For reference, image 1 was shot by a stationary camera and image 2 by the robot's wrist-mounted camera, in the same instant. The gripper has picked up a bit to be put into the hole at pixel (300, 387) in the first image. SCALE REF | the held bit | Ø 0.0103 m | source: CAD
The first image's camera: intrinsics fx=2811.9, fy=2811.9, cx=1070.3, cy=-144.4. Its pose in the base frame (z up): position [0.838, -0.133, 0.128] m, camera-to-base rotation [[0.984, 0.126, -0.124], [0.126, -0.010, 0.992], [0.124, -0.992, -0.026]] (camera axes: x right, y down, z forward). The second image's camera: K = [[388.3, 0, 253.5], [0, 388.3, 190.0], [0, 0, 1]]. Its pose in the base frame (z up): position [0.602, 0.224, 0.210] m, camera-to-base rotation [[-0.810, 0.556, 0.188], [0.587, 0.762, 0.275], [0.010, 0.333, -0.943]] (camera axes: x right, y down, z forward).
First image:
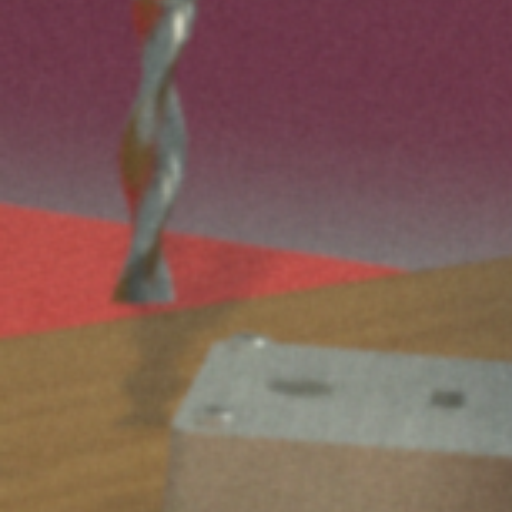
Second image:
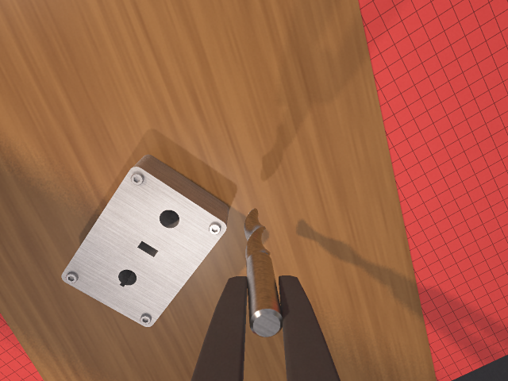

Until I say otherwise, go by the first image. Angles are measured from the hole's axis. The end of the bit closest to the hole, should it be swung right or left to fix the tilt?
It should be swung left.

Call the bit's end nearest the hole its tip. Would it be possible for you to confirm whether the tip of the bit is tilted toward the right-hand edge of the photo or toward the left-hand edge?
It is tilted toward the right-hand edge.

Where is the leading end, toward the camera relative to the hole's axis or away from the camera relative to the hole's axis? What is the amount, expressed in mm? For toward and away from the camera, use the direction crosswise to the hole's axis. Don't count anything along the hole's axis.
away, 36.1 mm

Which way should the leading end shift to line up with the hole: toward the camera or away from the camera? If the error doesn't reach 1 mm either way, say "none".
toward

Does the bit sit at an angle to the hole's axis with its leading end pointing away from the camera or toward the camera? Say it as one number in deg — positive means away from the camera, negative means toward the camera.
-1.1
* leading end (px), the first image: (141, 300)
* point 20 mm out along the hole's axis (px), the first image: (315, 254)
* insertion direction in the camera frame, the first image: [-0.12, 0.99, 0.03]
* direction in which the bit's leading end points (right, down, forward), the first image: [-0.08, 1.00, 0.02]
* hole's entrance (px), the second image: (169, 219)
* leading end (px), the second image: (253, 217)
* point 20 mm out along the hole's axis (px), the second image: (161, 236)
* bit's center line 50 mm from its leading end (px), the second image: (259, 265)
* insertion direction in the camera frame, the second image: [-0.01, -0.33, 0.94]
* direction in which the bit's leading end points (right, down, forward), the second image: [-0.05, -0.31, 0.95]
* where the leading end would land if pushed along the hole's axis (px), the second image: (253, 214)
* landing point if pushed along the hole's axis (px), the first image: (139, 323)
